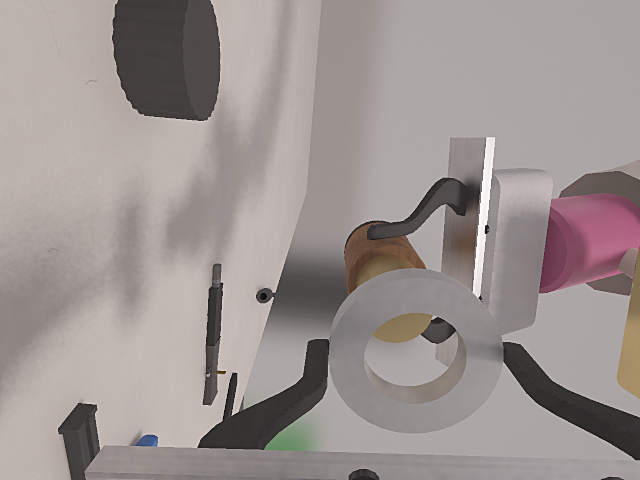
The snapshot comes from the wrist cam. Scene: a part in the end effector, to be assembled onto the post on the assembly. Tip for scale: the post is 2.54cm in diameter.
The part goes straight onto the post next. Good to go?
Yes. It's lined up and straight, so slide it straight on.
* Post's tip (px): (396, 309)
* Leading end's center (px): (409, 344)
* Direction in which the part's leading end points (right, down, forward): [0.05, -0.23, 0.97]
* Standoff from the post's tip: 23.5 mm
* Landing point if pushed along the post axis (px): (397, 309)
